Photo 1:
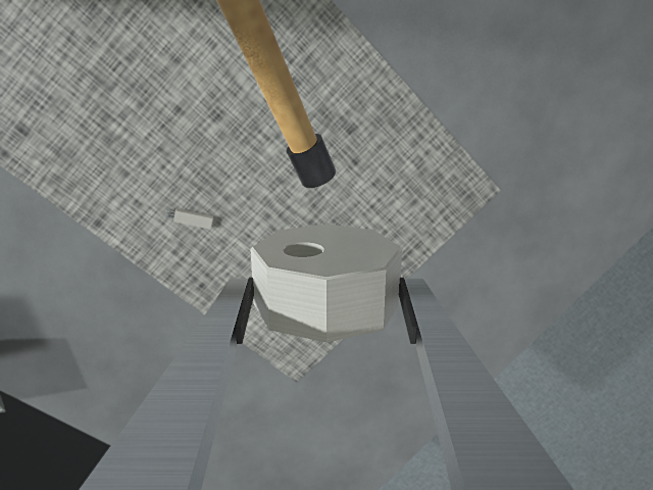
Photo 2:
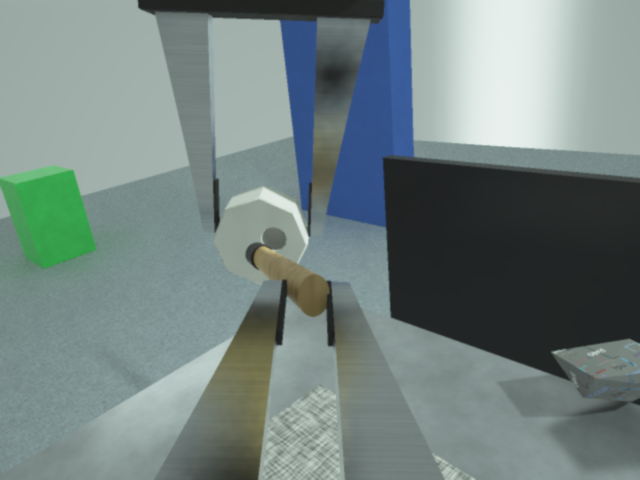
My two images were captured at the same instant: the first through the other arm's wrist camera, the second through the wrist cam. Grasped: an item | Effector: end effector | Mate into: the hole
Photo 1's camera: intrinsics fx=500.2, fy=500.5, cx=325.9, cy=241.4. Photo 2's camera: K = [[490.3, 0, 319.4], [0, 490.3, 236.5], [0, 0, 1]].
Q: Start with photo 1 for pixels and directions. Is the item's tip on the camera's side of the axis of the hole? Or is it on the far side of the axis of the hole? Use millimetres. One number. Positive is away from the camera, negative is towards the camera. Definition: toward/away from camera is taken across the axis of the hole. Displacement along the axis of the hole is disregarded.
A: -2.1
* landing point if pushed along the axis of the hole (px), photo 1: (319, 252)
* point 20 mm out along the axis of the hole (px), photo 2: (267, 261)
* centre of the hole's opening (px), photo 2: (273, 239)
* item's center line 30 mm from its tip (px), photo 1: (262, 52)
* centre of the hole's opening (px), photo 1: (303, 249)
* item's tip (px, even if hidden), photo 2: (256, 253)
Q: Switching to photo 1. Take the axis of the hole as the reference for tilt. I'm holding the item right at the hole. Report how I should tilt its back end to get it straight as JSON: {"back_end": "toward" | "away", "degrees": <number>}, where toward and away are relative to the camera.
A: {"back_end": "away", "degrees": 14.6}
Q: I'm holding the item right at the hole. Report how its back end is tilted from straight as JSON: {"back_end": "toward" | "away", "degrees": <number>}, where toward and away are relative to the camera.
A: {"back_end": "toward", "degrees": 14.6}
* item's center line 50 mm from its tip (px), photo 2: (300, 285)
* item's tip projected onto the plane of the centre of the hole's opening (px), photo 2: (263, 234)
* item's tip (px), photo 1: (319, 177)
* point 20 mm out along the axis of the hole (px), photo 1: (301, 169)
